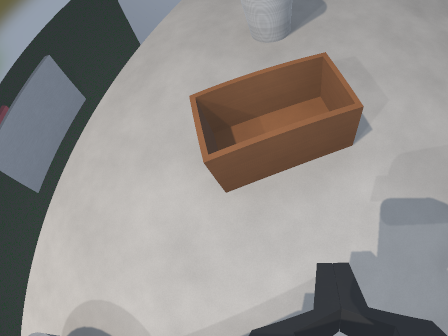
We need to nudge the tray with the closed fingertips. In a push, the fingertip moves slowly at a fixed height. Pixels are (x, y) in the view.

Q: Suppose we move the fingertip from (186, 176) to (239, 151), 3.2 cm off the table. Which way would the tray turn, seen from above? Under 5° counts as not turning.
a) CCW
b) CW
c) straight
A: a
